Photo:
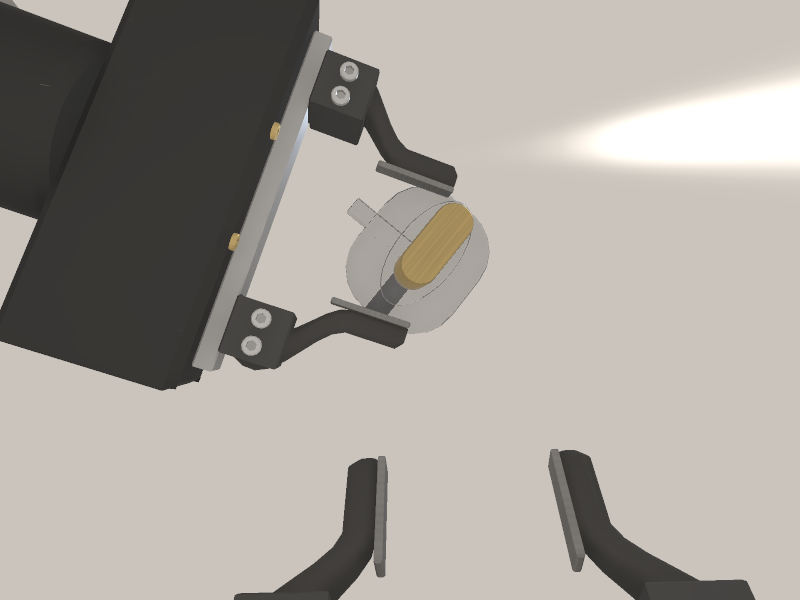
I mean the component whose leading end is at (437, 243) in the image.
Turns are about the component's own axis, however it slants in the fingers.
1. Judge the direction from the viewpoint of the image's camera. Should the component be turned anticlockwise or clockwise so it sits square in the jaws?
anticlockwise
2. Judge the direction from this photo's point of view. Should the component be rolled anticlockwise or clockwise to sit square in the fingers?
anticlockwise
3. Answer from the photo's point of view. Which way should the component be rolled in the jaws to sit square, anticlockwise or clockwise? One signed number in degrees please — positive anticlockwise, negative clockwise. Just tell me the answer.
21
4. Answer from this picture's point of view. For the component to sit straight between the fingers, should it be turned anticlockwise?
yes
